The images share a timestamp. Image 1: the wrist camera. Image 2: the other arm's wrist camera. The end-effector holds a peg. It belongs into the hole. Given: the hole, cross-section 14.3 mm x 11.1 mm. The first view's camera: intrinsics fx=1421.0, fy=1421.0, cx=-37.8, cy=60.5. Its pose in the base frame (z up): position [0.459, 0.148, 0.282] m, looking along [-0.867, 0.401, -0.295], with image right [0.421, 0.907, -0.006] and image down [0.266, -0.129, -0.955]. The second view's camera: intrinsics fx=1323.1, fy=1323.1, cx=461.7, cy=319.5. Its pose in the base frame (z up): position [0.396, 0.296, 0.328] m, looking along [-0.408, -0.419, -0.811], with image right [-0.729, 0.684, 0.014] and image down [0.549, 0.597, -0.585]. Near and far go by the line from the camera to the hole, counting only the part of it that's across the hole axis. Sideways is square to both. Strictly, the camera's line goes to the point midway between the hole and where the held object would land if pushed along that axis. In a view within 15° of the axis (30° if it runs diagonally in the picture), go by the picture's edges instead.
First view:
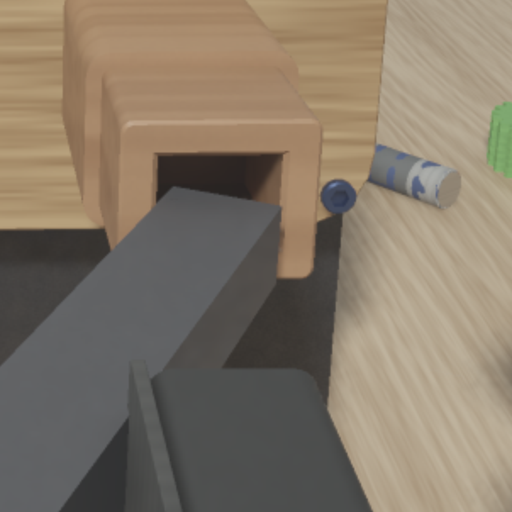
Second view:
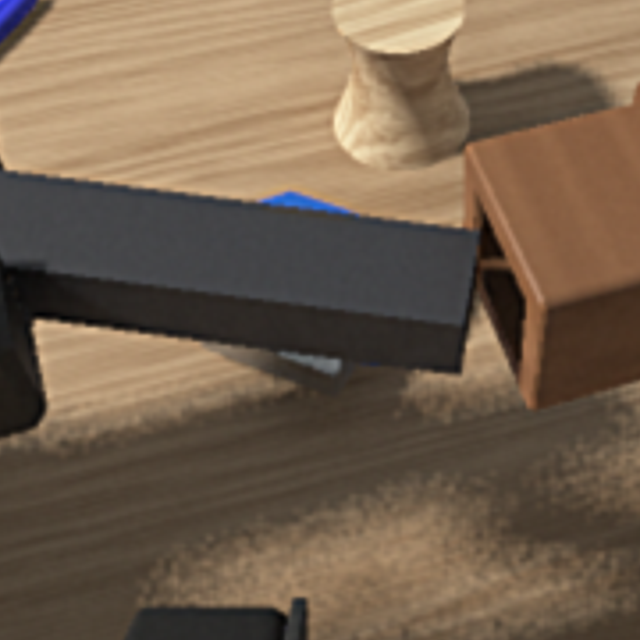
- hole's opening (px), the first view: (219, 202)
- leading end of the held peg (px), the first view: (224, 234)
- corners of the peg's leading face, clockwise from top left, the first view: (173, 186), (282, 206), (275, 283), (168, 262)
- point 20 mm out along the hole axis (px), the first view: (255, 279)
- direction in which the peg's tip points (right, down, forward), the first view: [0.44, -0.25, 0.86]
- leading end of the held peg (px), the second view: (470, 303)
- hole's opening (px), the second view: (497, 280)
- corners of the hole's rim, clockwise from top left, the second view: (476, 196), (524, 300), (519, 363), (474, 262)
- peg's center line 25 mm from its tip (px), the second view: (239, 273)
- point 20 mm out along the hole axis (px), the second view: (313, 329)
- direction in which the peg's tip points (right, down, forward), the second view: [0.99, 0.13, -0.06]
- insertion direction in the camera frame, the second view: [0.95, -0.26, 0.20]
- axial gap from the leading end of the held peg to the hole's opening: 3 mm
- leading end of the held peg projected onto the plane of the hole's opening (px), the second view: (497, 296)
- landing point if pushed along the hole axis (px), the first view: (219, 223)

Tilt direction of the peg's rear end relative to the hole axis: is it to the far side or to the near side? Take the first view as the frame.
near side

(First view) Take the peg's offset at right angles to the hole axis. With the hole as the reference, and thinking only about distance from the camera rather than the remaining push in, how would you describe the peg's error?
Further from the camera than the target

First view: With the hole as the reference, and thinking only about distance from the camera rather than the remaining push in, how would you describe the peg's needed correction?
Closer to the camera

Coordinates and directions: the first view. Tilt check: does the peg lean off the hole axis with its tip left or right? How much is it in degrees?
24 deg right

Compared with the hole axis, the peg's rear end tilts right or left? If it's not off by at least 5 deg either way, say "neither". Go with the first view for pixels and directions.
left

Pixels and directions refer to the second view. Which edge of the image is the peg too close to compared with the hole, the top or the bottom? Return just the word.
bottom
